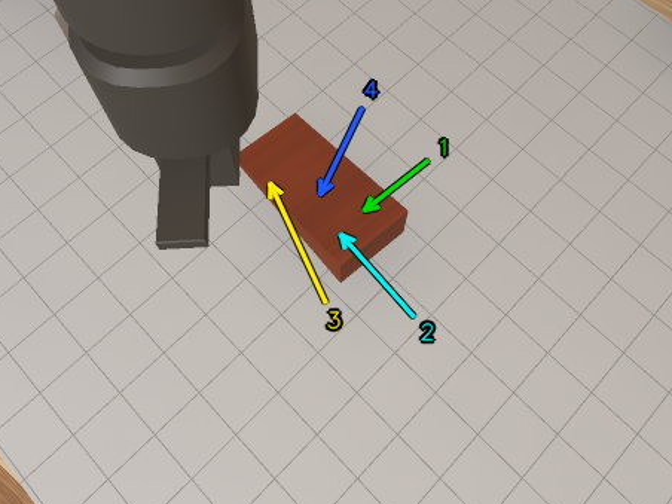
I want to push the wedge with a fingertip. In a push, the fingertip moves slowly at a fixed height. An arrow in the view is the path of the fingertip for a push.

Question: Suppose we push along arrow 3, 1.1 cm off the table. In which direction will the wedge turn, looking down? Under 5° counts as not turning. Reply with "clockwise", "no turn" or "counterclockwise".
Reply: clockwise
